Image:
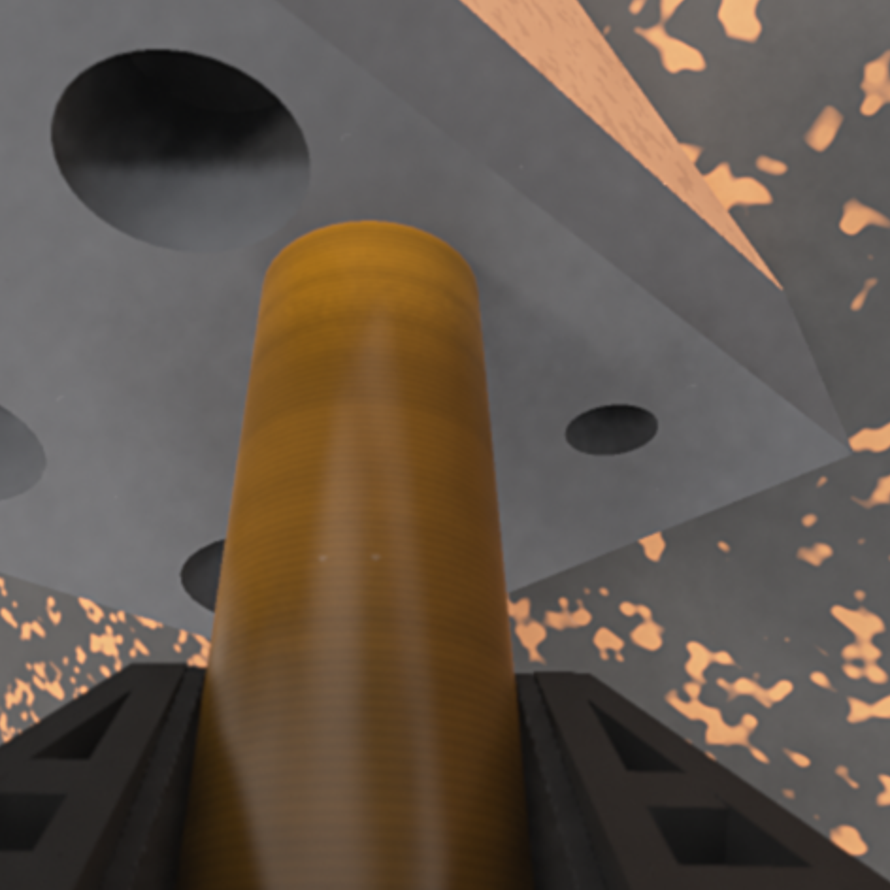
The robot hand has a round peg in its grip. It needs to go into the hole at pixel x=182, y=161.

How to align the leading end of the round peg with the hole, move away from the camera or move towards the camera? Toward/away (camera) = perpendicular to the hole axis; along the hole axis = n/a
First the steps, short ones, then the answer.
Tip at (370, 300), hole at (182, 161)
Gap along the axis ≈ 0.2 mm
Pushed straight in, it lands at (370, 299)
Its miss has a component of 110.7 px away from the camera
Scale that way ≈ 7.56 px/mm
Offset = 110.7 / 7.56 = 14.6 mm
Answer: towards
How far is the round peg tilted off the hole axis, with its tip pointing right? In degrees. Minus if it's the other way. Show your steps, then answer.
Tip at (370, 300)
30 mm back along its center line: (363, 585)
If it were straight, that would be at (363, 585)
The difference has a component of 0.0 px left
At about 12.68 px/mm, that's 0.0 / 12.68 = 0.0 mm
Its tail end leans asin(0.0 / 30) = 0° that way
Answer: 0
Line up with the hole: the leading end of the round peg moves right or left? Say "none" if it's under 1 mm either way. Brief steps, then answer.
Tip at (370, 300), hole at (182, 161)
Gap along the axis ≈ 0.2 mm
Pushed straight in, it lands at (370, 299)
Its miss has a component of 202.2 px right
Scale that way ≈ 10.57 px/mm
Offset = 202.2 / 10.57 = 19.1 mm
Answer: left
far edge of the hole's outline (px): (182, 251)
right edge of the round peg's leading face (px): (474, 313)
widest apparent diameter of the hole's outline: 265 px
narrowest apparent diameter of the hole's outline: 196 px
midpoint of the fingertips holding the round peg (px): (358, 762)
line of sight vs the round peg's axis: 48°
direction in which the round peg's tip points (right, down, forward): [0.01, -0.72, 0.69]
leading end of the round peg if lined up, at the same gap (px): (182, 162)
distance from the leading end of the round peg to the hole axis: 24.1 mm
